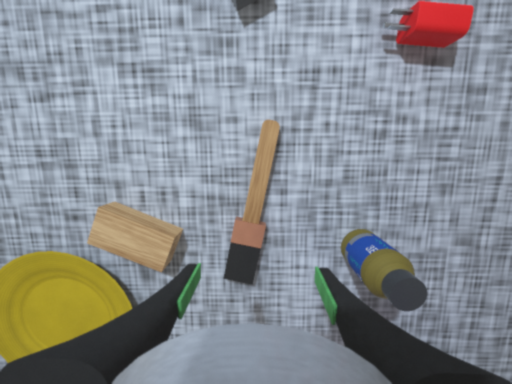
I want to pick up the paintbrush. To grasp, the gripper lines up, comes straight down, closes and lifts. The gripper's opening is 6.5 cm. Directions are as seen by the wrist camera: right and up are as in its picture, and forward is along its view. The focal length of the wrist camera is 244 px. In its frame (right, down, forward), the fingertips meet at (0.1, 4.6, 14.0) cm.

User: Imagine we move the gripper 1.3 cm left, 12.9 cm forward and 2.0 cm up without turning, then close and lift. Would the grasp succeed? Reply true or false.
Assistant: true

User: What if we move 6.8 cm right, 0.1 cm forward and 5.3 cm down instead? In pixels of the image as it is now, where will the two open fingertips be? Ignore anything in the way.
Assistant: (319, 361) and (433, 365)

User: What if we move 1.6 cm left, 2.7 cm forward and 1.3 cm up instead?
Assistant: (187, 238) and (282, 241)
